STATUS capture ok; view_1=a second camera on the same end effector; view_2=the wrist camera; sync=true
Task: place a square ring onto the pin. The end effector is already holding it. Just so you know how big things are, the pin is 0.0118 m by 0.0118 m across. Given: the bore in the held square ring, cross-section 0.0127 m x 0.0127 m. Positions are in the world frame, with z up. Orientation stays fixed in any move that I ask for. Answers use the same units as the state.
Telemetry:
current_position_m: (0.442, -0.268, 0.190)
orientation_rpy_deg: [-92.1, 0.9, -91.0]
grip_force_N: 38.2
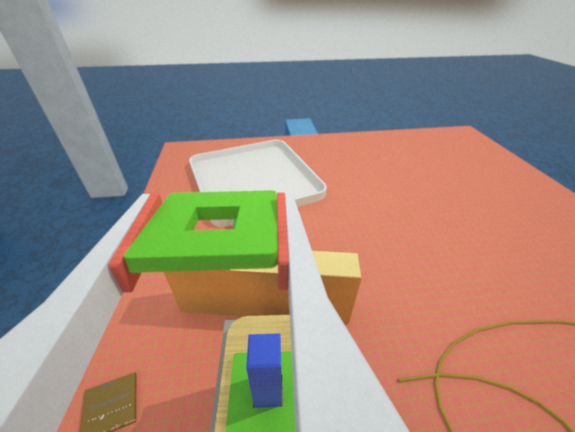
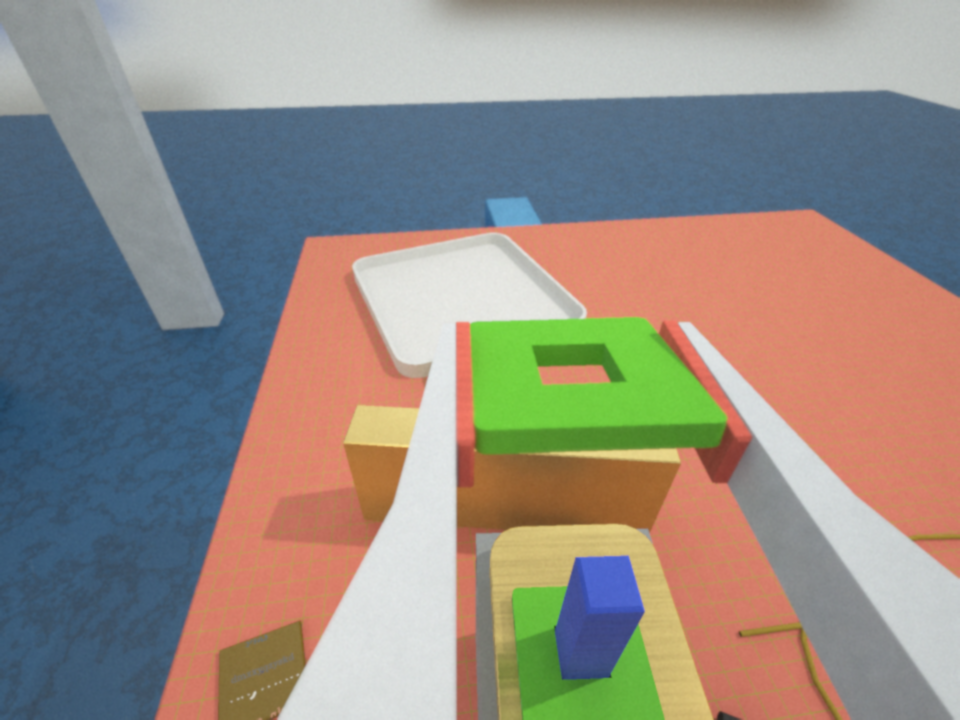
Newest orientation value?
[-92.1, 0.9, -91.0]

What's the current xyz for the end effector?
(0.442, -0.268, 0.190)
